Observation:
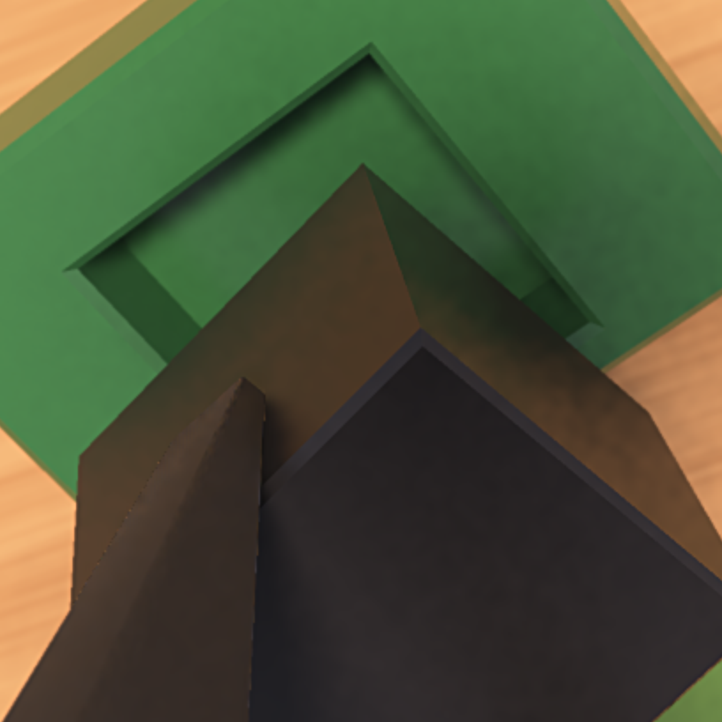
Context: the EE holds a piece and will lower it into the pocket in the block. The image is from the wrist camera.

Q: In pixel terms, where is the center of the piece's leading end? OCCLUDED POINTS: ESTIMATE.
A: (368, 429)

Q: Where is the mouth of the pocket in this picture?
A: (336, 300)

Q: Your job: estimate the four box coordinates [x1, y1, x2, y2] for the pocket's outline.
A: [75, 56, 591, 518]

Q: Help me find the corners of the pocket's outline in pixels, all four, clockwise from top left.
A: (75, 273), (369, 56), (591, 327), (307, 518)

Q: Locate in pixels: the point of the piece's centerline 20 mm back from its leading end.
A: (398, 546)

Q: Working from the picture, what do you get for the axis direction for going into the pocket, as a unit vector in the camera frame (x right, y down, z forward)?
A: [-0.03, -0.42, 0.91]

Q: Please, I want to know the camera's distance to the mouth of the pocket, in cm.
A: 18.7 cm

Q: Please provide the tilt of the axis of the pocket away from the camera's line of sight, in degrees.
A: 27

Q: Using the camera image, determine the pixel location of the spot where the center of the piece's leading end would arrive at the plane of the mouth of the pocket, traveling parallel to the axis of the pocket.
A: (363, 298)

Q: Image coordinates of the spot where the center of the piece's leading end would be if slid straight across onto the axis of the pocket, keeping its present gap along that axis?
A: (337, 432)

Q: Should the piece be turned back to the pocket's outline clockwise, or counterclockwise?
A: clockwise

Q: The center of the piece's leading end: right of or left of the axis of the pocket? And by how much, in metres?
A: 0.0027 m right

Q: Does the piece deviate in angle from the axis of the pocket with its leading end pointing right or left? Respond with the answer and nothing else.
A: left

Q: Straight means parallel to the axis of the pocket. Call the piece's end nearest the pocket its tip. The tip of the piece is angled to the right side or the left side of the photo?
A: It is angled to the left side.

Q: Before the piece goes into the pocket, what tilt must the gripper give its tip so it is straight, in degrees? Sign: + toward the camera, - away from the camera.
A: +3°

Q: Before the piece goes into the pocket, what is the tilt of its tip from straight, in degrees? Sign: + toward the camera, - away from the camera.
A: -3°

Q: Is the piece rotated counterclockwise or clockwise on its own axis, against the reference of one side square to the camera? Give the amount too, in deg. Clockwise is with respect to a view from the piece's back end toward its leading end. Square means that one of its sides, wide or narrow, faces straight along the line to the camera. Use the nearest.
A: 33° counterclockwise

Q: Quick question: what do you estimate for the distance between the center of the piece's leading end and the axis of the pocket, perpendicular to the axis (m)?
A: 0.0027
